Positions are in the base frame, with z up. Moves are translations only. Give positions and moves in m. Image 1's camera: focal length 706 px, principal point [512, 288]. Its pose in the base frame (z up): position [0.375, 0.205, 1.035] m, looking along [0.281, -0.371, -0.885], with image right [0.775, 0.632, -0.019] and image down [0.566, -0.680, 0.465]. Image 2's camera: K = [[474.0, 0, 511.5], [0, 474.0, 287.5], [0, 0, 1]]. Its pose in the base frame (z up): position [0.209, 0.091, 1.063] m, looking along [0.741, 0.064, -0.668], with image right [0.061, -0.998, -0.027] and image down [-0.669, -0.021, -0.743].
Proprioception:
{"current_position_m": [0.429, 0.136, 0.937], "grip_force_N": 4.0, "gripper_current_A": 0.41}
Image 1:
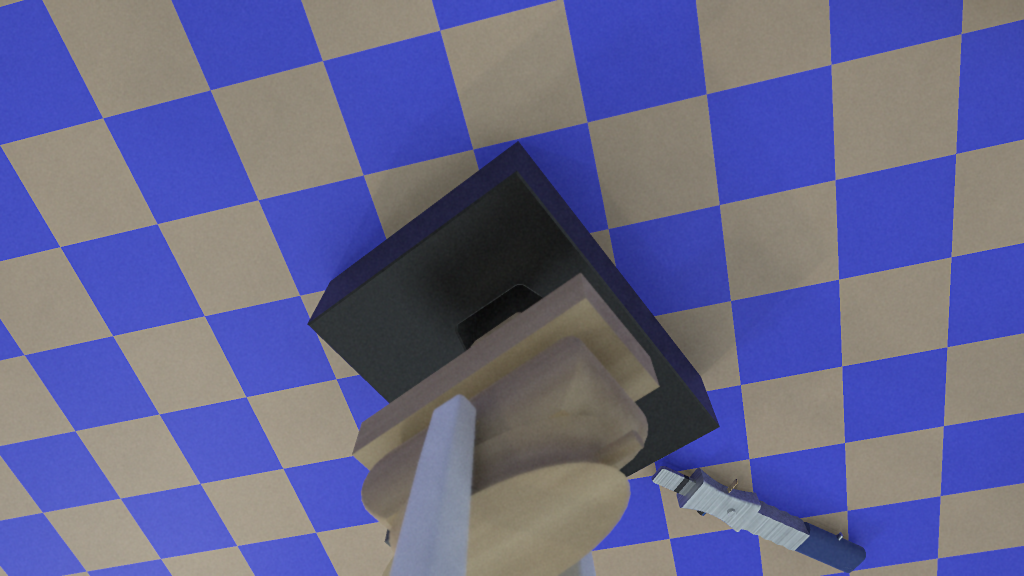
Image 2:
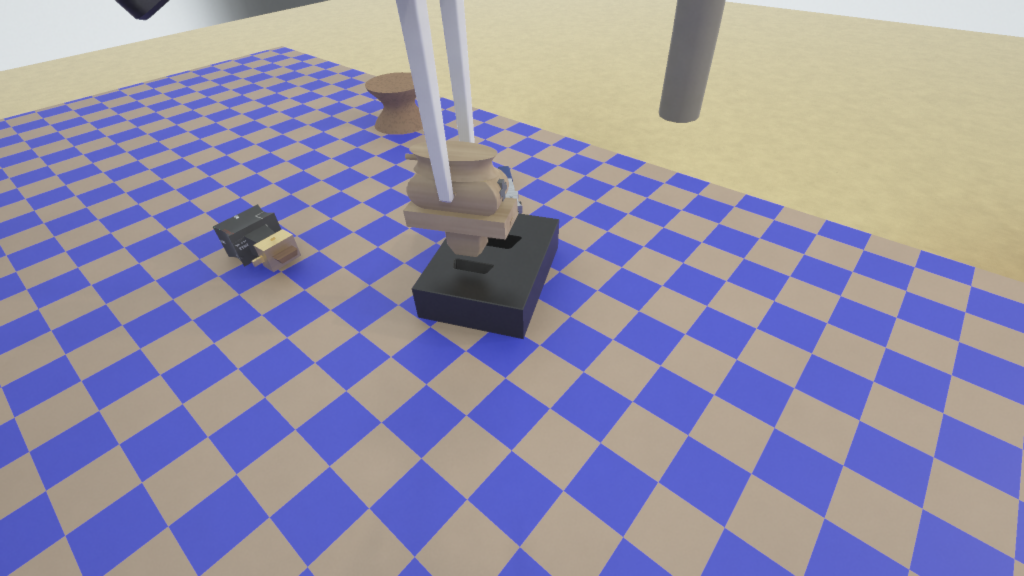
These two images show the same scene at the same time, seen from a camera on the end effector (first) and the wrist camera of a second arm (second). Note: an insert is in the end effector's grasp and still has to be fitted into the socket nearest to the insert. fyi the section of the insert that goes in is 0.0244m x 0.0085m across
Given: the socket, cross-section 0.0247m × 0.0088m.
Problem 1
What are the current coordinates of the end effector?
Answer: [0.429, 0.136, 0.937]

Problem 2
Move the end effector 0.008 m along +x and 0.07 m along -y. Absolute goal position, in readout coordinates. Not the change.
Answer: [0.437, 0.066, 0.937]

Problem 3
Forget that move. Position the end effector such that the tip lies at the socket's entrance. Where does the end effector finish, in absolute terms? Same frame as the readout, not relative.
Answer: [0.429, 0.134, 0.927]
